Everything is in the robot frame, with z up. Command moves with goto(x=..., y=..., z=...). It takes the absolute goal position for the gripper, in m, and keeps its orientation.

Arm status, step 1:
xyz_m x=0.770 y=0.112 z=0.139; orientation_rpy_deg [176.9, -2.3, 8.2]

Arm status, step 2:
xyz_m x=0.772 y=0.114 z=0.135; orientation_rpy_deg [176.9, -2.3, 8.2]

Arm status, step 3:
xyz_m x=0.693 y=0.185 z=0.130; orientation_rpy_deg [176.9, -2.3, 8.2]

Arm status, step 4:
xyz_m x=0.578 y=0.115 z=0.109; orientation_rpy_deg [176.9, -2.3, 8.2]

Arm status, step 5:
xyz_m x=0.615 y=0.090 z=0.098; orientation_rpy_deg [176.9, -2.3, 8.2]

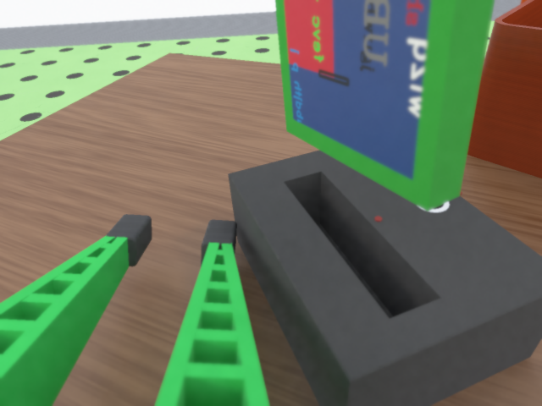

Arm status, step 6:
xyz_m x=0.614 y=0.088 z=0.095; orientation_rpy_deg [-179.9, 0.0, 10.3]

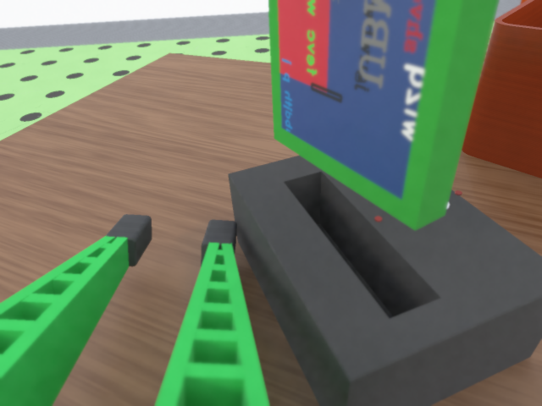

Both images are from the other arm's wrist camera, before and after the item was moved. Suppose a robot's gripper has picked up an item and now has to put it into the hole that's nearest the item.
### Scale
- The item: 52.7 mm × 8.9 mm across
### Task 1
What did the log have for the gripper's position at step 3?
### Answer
x=0.693 y=0.185 z=0.130
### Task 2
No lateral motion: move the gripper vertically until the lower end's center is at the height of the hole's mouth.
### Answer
goto(x=0.614, y=0.088, z=0.077)
